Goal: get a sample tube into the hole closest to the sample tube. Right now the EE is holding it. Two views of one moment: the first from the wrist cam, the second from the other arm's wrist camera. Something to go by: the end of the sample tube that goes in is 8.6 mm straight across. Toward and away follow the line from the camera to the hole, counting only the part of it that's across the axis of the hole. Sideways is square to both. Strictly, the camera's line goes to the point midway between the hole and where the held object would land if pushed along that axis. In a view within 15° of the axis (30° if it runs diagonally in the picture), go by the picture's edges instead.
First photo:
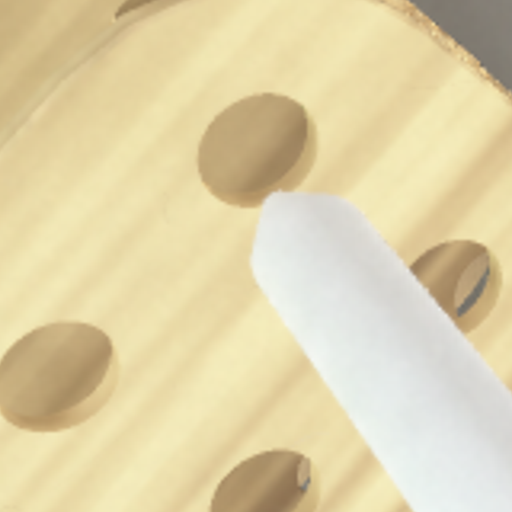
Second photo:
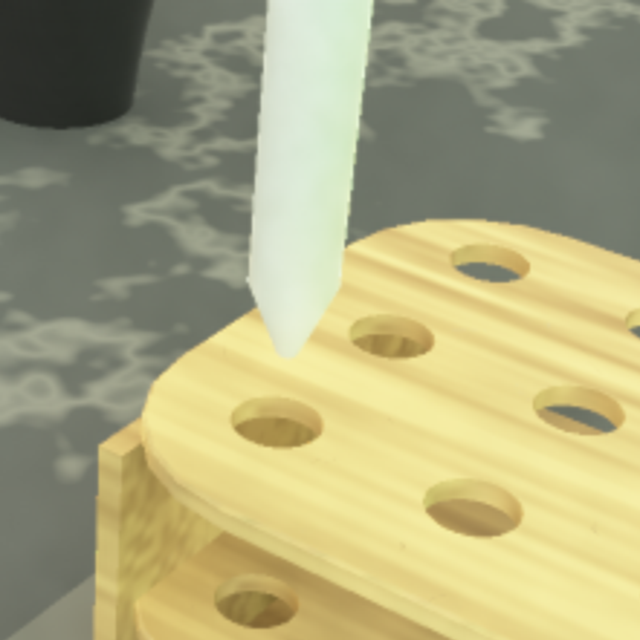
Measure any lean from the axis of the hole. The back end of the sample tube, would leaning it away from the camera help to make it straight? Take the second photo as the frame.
Yes
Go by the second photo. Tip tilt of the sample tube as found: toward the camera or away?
As found, the tip is tilted 2° away from the camera.
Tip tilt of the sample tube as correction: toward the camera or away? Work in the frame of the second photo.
As correction, the tip should be tilted 2° toward the camera.
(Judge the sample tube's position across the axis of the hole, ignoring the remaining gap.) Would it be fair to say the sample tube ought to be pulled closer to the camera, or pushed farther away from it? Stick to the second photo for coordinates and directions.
pushed
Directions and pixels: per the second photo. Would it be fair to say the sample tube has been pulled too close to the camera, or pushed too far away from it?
pulled
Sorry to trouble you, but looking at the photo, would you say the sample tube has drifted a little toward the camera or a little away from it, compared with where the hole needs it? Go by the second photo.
toward
